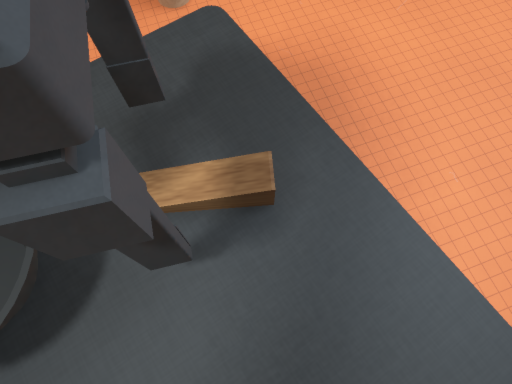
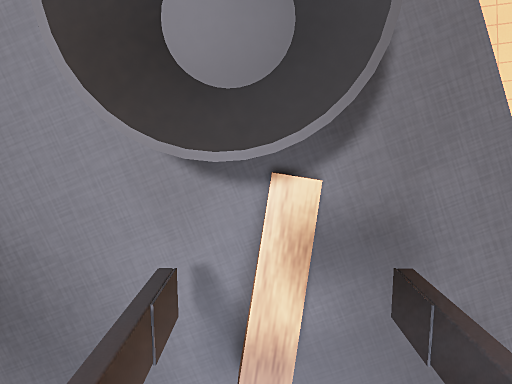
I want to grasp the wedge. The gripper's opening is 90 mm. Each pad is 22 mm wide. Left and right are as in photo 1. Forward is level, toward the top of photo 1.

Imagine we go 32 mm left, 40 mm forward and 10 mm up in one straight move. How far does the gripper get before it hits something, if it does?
All the way
